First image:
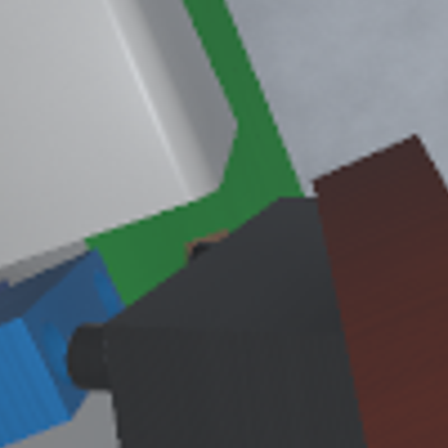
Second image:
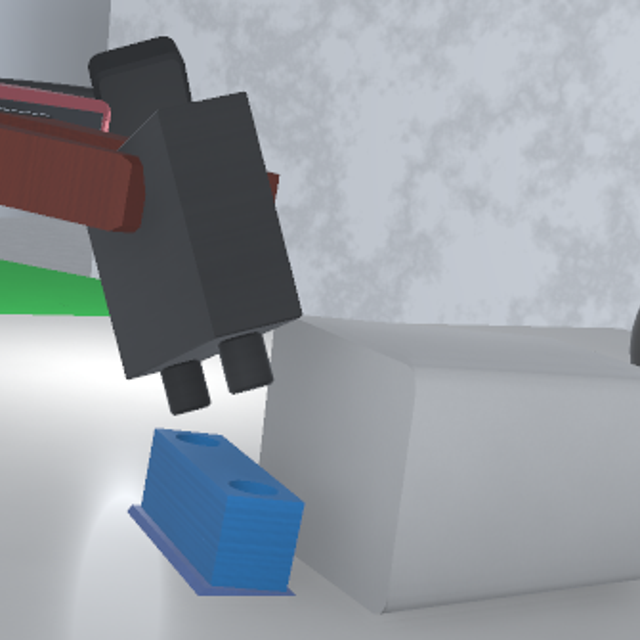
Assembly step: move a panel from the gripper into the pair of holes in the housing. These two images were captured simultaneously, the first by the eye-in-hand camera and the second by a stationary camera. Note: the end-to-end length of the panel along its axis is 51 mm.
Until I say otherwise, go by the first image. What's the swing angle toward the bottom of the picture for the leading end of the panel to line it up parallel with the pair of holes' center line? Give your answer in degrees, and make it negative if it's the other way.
22
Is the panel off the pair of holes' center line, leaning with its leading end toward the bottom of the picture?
No
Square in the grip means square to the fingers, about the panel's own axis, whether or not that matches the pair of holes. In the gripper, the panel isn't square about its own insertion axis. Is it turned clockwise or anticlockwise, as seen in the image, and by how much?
clockwise, 22°
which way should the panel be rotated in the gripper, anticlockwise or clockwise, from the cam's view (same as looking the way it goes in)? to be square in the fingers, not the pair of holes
anticlockwise
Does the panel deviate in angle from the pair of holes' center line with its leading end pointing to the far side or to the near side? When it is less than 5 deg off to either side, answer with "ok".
Far side
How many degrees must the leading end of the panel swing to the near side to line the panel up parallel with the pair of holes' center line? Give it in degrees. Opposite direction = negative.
17
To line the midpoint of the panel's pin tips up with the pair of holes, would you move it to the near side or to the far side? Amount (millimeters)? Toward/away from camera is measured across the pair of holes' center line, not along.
Far side, 7.3 mm
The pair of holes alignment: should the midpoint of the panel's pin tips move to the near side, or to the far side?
Far side
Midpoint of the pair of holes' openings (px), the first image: (85, 322)
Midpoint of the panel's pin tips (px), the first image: (144, 309)
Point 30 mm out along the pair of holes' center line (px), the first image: (274, 241)
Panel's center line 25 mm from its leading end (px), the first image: (315, 316)
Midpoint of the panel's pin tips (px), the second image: (220, 400)
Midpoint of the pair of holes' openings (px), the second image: (224, 462)
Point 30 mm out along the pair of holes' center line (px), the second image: (254, 308)
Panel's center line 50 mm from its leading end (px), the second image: (156, 150)
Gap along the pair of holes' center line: 10.5 mm
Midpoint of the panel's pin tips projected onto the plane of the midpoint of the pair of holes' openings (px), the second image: (210, 452)
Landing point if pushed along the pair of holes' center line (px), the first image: (76, 338)
